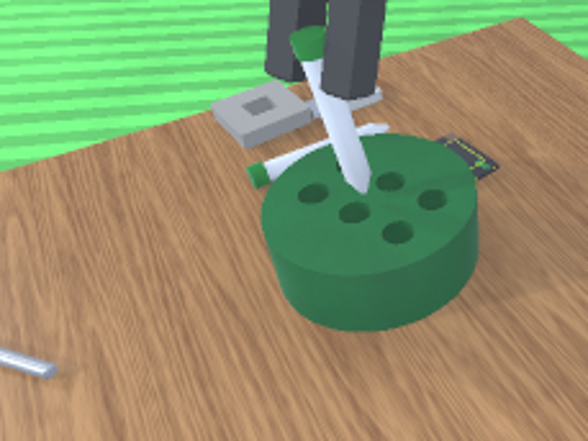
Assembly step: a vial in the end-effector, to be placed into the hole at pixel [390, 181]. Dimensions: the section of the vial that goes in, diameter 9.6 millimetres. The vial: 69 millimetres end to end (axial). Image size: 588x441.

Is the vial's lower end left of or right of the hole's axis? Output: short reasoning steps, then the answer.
Tip at (364, 191), hole at (390, 181)
Gap along the axis ≈ 4.2 mm
Pushed straight in, it lands at (365, 199)
Its miss has a component of 27.9 px left
Scale that way ≈ 2.62 px/mm
Offset = 27.9 / 2.62 = 10.6 mm
Answer: Left
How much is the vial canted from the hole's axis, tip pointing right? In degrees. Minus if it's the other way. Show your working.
Tip at (364, 191)
50 mm back along its center line: (325, 84)
If it were straight, that would be at (344, 82)
The difference has a component of 18.7 px left
At about 3.1 px/mm, that's 18.7 / 3.1 = 6.0 mm
Its back end leans asin(6.0 / 50) = 7° that way, so its tip points right
Answer: 7
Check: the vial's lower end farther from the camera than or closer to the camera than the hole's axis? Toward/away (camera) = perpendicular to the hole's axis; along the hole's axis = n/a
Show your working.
Tip at (364, 191), hole at (390, 181)
Gap along the axis ≈ 4.2 mm
Pushed straight in, it lands at (365, 199)
Its miss has a component of 13.7 px closer to the camera
Scale that way ≈ 1.64 px/mm
Offset = 13.7 / 1.64 = 8.4 mm
Answer: Closer
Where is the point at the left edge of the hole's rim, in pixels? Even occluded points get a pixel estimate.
(375, 184)
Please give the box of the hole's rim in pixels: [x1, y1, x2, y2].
[375, 172, 406, 191]
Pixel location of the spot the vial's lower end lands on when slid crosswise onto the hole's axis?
(389, 173)
